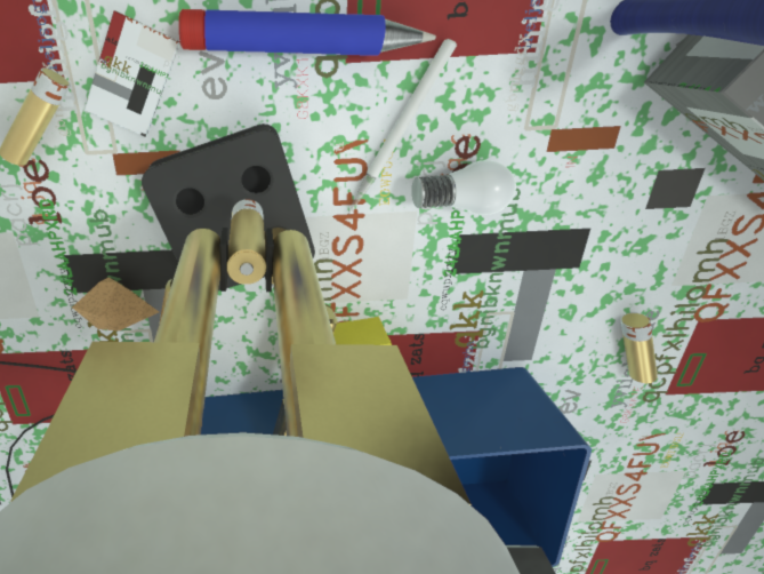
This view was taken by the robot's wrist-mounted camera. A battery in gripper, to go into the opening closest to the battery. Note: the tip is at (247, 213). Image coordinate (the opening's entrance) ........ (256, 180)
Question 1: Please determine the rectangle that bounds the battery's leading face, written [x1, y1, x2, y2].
[232, 199, 262, 227]
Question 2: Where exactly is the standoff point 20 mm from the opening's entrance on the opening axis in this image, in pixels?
(256, 193)
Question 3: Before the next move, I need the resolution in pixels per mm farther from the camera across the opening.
1.9
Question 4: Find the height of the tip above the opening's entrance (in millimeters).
28 mm
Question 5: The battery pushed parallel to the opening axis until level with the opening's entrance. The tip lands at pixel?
(247, 193)
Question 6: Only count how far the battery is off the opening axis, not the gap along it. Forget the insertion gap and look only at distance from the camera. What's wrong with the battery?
Too far from the camera.
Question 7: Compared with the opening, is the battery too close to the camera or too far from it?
Too far
